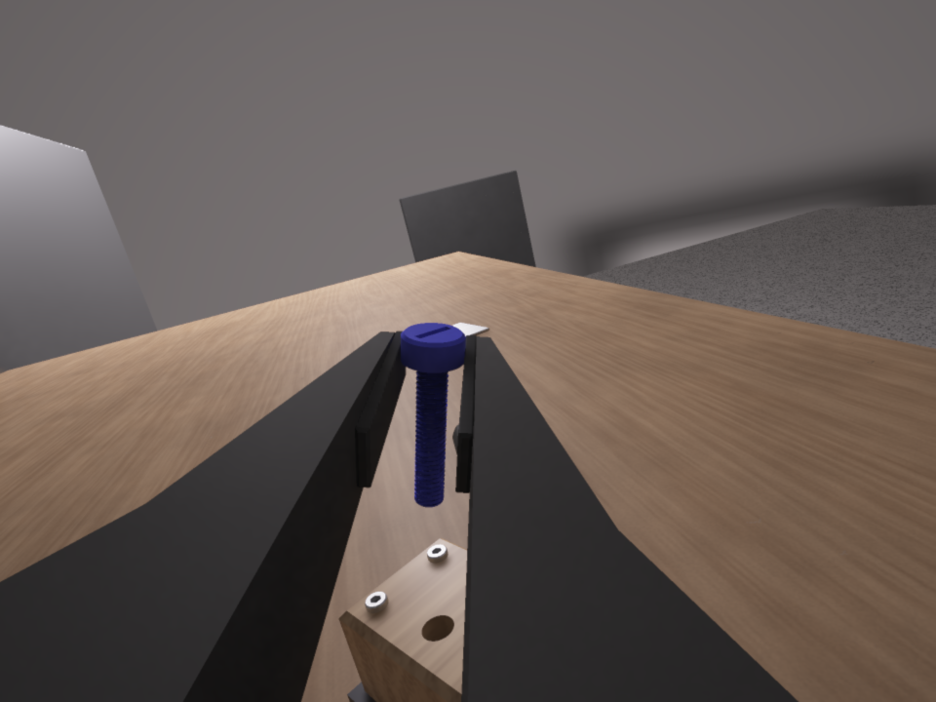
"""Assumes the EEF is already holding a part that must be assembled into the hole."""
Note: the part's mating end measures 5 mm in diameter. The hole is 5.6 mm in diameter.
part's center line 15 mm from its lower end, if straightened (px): (405, 416)
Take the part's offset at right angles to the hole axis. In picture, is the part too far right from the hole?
Yes
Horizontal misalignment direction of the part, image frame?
right
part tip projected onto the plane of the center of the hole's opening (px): (457, 598)
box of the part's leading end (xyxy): [414, 490, 443, 508]
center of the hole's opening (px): (437, 627)
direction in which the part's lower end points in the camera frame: [-0.05, 0.93, 0.37]
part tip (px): (429, 498)
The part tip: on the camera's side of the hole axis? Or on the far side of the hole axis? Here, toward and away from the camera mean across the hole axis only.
far side
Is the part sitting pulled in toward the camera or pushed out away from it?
Pushed out away from the camera, 5.1 mm.
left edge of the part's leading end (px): (414, 500)
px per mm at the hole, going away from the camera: 4.3
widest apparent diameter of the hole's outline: 35 px
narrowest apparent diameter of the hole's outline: 24 px
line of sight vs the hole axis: 50°
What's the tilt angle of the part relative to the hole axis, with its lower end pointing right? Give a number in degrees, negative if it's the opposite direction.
-14
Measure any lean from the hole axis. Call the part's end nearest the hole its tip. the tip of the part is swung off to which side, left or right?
left
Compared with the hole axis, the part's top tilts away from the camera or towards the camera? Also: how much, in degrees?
10° towards
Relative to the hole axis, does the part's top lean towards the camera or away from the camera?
towards
